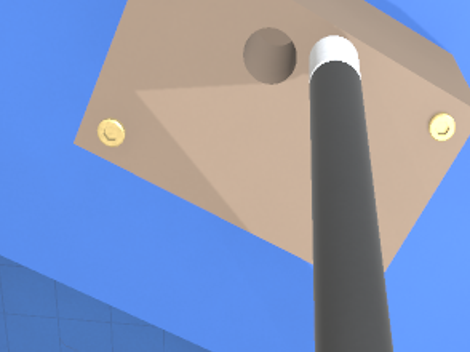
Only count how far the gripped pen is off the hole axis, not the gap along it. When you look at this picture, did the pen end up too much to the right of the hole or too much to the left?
right
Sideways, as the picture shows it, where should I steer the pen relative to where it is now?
Further left
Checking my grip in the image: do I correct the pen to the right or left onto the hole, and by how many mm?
Left, 11.2 mm
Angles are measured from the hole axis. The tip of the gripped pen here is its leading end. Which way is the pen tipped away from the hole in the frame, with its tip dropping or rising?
rising
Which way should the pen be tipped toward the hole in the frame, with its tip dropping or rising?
dropping
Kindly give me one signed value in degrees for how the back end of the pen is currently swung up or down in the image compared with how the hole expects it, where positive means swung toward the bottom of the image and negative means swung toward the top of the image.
+9°
